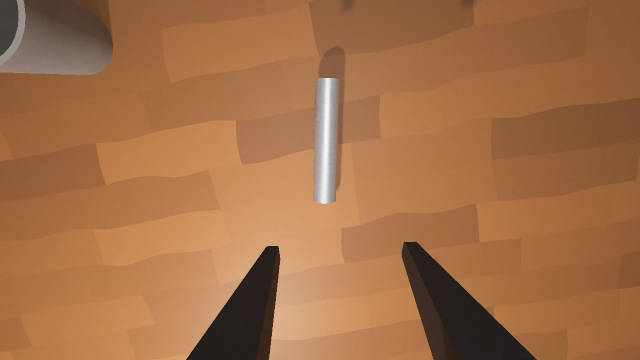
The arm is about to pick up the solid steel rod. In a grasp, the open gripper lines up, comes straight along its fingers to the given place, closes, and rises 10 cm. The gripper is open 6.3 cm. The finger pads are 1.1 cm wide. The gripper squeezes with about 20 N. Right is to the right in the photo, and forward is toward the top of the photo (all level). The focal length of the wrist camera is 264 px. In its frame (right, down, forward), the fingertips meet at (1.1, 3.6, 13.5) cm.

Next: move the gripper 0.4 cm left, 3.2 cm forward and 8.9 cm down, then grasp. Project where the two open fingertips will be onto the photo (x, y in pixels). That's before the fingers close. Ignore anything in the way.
(288, 163) and (365, 161)

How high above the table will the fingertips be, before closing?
2.0 cm

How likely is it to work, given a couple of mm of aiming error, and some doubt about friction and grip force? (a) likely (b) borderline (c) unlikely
c

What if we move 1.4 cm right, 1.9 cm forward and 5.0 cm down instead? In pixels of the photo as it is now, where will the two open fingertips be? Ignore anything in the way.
(310, 191) and (402, 188)

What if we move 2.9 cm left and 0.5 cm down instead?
(226, 247) and (345, 243)
